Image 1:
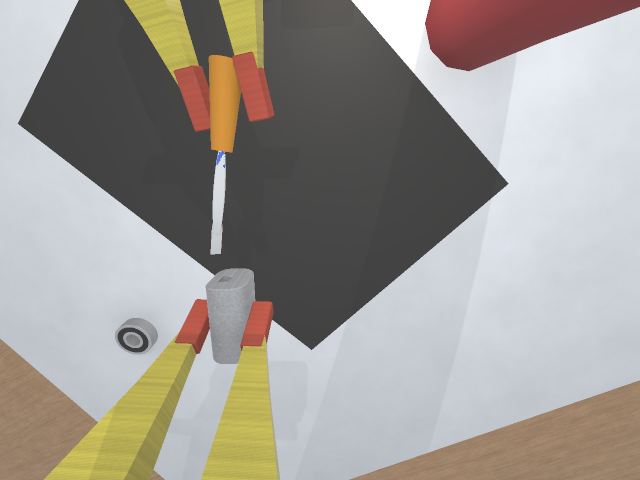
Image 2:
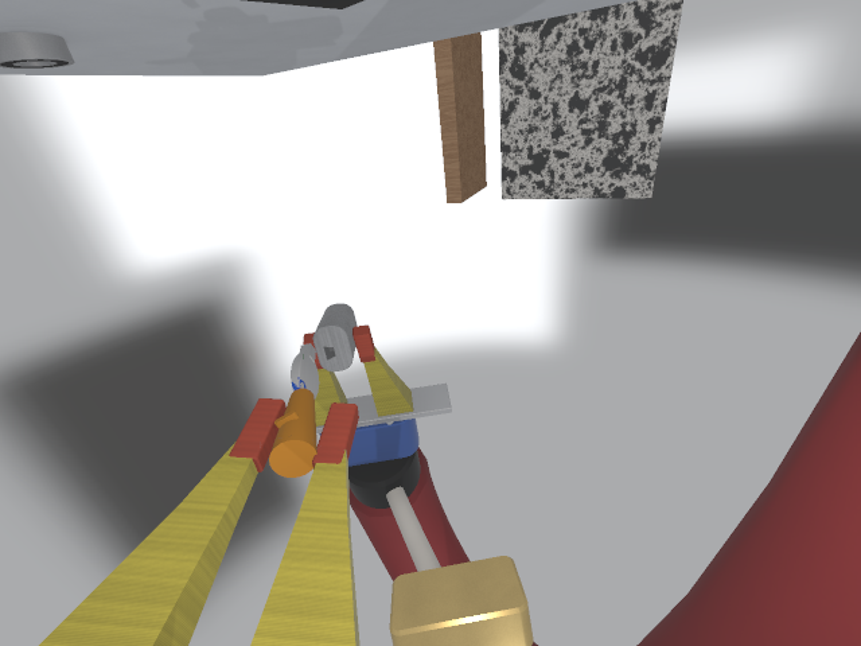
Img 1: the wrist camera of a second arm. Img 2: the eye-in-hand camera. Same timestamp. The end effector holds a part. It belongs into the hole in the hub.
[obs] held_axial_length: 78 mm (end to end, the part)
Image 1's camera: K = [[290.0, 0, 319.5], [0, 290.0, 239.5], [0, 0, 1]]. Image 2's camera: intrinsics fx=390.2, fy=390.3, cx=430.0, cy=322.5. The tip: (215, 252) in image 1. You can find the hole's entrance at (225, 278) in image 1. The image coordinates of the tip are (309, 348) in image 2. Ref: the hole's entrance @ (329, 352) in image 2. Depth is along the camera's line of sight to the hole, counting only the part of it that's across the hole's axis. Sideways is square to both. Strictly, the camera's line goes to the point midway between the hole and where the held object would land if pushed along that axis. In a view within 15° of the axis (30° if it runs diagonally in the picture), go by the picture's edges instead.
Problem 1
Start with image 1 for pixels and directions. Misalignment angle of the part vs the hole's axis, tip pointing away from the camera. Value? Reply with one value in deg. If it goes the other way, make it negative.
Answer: 3
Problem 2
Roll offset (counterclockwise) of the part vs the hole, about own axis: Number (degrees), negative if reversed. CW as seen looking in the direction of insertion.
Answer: 17
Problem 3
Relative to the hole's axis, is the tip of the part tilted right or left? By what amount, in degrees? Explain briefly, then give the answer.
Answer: Tip at (215, 252)
50 mm back along its center line: (222, 137)
If it were straight, that would be at (205, 136)
The difference has a component of 17.1 px right
At about 2.56 px/mm, that's 17.1 / 2.56 = 6.7 mm
Its back end leans asin(6.7 / 50) = 8° that way, so its tip points left
=> 8° left
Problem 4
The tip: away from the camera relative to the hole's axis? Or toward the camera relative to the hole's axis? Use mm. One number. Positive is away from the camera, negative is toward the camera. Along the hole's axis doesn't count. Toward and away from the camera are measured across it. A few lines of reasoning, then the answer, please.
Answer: Image 1: tip at (215, 252), hole at (225, 278)
Image 2: tip at (309, 348), hole at (329, 352)
Let g be the gap along the axis, d the offset away from image 1's camera, and s the offset to the right in image 1
s ≈ -3.0 mm
In image 1 it looks 12.5 mm out along the axis: 0.94 g + 0.35 d = 12.5
In image 2 it looks -9.6 mm across the axis (right is positive): -0.78 d + 0.63 s = -9.6
Solving: g = 9.6 mm, d = 9.9 mm
=> 9.9
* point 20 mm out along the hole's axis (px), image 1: (221, 234)
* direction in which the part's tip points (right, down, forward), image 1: [-0.14, 0.96, 0.25]
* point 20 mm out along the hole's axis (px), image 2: (323, 372)
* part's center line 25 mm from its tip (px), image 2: (305, 373)
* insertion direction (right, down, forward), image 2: [-0.08, -0.38, 0.92]
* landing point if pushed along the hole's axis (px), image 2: (313, 340)
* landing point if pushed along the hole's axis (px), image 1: (217, 272)
